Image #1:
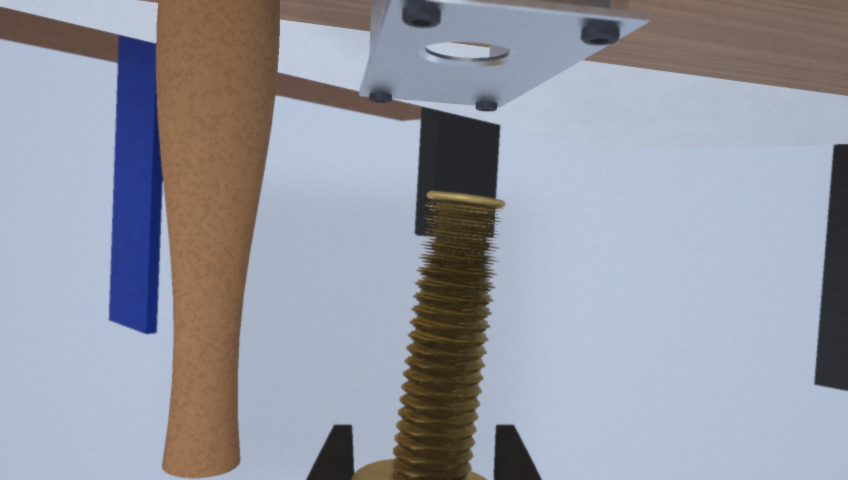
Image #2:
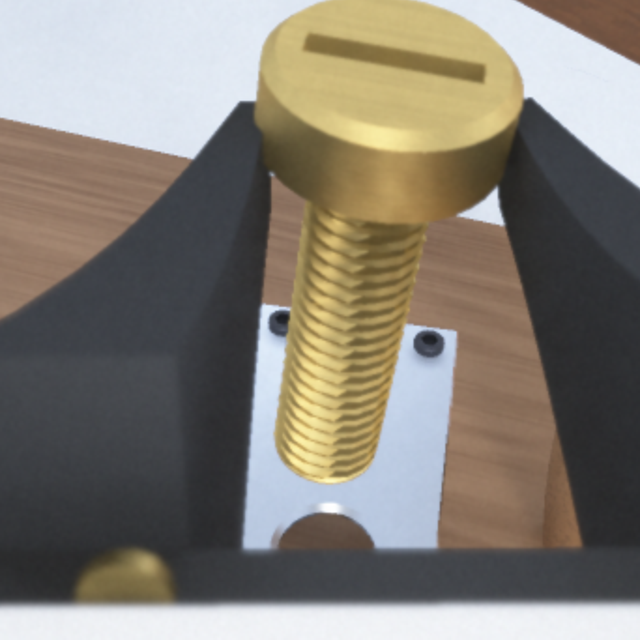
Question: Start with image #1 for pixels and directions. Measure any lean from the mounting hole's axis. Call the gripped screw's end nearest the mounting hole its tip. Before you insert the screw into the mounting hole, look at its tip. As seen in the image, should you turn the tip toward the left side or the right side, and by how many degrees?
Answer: The left side, 4 degrees
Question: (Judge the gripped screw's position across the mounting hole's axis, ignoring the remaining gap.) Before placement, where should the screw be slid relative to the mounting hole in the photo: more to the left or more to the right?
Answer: It should be slid more to the left.
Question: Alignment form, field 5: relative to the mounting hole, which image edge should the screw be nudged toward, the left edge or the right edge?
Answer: Left edge
